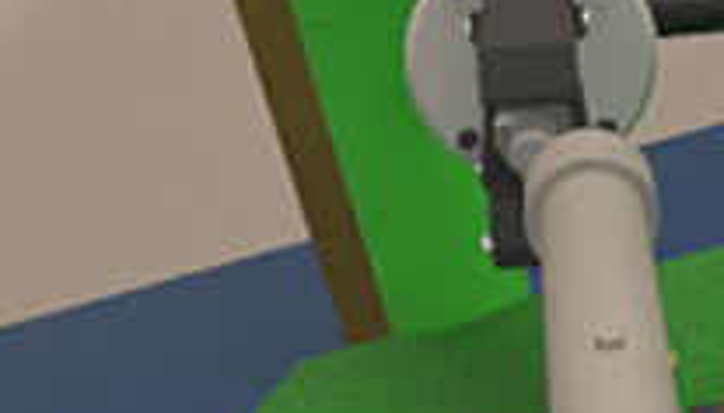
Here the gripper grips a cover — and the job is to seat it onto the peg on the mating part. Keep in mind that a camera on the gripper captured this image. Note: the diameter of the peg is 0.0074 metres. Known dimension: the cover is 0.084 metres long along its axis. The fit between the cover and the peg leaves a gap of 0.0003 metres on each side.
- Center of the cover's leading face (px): [588, 187]
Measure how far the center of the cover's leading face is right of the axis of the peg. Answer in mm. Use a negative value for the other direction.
+8.1
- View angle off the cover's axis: 25°
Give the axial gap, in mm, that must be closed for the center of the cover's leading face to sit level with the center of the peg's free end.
Unclear when looking along the axis: roughly 0 to 9 mm. A look from the side would settle it.
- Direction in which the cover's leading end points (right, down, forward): [-0.06, -0.31, 0.95]
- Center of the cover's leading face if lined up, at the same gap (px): [533, 159]
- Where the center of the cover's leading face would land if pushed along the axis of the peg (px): [588, 184]
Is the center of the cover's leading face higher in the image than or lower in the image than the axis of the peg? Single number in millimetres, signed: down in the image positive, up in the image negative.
+4.3
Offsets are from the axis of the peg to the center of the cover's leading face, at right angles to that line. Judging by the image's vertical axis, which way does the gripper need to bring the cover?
Up
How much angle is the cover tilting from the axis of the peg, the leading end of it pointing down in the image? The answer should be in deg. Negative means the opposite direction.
-12
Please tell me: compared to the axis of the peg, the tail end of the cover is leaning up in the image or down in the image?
Down
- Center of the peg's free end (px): [533, 156]
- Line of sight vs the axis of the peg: 12°
